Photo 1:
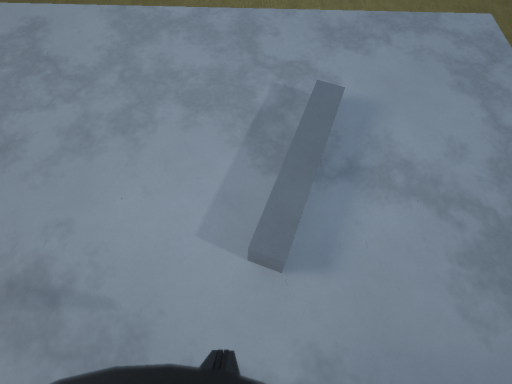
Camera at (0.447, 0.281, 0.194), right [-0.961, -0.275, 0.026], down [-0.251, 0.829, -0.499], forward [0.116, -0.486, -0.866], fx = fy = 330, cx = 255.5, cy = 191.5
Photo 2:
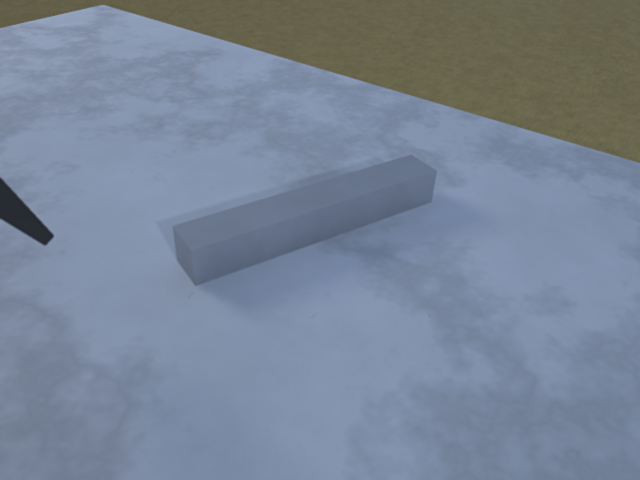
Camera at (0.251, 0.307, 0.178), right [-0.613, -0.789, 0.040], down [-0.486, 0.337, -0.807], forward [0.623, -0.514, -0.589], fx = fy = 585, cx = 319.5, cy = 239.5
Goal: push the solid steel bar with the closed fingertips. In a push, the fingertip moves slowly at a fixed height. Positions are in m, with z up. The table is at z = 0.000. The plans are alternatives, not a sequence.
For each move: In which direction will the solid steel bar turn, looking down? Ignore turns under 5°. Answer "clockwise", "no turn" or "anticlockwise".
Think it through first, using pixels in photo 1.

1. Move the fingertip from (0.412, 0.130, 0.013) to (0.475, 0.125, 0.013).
Center of mass: (301, 164)
Path: (358, 153) to (272, 127)
Looking along the push, its line passes 0.022 m right of the center of mass.
Pushing on the right turns it counterclockwise.
Answer: anticlockwise

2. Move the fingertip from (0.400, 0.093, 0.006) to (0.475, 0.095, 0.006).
Center of mass: (301, 164)
Path: (378, 125) to (280, 104)
Looking along the push, its line passes 0.054 m right of the center of mass.
Pushing on the right turns it counterclockwise.
Answer: anticlockwise

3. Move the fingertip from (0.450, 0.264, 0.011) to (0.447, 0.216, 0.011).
Center of mass: (301, 164)
Path: (250, 342) to (278, 256)
Looking along the push, its line passes 0.004 m right of the center of mass.
That leaves almost no lever to turn it.
Answer: no turn

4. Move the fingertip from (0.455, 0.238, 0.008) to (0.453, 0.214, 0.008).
Center of mass: (301, 164)
Path: (255, 291) to (269, 252)
The line of the push goes through the center of mass.
That leaves almost no lever to turn it.
Answer: no turn

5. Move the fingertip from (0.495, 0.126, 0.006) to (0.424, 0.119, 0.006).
Center of mass: (301, 164)
Path: (244, 128) to (341, 143)
Looking along the push, its line passes 0.027 m left of the center of mass.
Pushing on the left turns it clockwise.
Answer: clockwise
